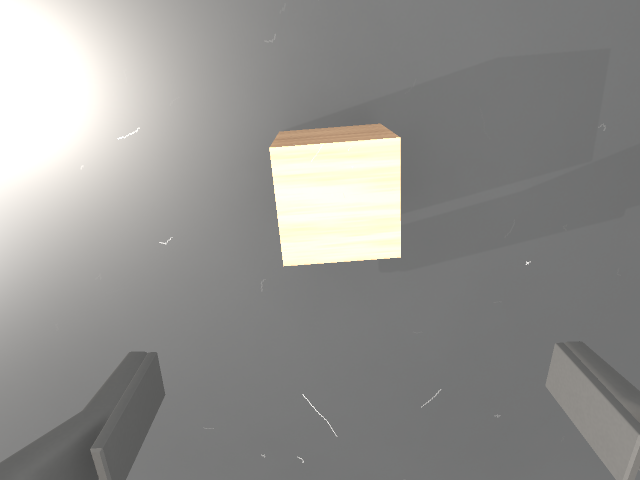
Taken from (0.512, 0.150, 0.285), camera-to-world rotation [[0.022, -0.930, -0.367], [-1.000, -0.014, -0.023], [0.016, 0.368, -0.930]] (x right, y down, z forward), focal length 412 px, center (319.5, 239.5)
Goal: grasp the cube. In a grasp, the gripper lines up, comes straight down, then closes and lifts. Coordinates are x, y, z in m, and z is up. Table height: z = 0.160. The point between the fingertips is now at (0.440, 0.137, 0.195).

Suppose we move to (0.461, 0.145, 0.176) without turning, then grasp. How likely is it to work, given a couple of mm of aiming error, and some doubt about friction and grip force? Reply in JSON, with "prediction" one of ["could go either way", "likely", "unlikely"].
{"prediction": "unlikely"}

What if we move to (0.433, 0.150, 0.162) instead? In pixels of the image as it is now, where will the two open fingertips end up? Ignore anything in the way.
(161, 325) and (459, 318)

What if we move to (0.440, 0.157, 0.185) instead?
(105, 349) and (464, 341)

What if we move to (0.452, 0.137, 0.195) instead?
(156, 335) and (559, 326)

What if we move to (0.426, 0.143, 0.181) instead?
(165, 380) and (499, 372)
